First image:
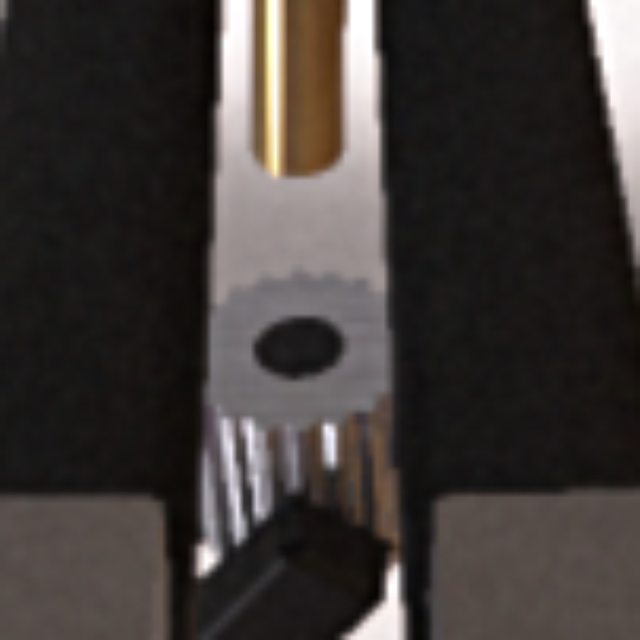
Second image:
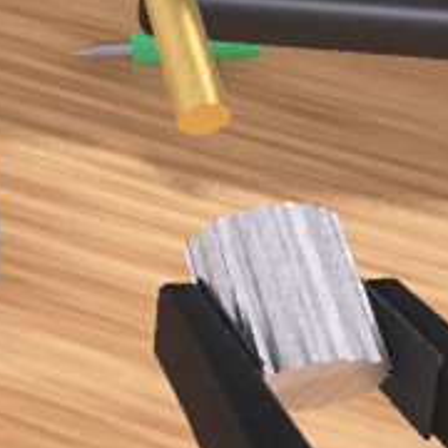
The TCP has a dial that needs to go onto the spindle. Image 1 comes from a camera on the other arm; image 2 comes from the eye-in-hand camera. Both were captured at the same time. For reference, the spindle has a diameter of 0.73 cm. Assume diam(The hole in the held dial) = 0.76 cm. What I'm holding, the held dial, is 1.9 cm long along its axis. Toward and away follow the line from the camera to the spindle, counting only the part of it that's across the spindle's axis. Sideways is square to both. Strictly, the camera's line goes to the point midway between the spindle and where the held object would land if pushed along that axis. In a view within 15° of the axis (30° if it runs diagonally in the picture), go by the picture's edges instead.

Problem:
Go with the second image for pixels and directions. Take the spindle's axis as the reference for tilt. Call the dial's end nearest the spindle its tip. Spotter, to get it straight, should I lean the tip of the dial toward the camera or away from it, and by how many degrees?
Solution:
Away from the camera, 5°

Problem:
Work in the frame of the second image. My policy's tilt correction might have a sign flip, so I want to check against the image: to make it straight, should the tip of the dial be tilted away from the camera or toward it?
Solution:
The tip should be tilted away from the camera.

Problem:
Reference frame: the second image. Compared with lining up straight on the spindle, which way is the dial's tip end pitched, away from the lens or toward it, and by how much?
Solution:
Toward the lens, 5°

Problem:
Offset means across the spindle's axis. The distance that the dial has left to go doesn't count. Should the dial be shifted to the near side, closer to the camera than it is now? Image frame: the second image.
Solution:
Yes

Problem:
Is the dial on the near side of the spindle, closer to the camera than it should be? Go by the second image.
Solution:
No

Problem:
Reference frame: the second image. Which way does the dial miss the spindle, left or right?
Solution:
right
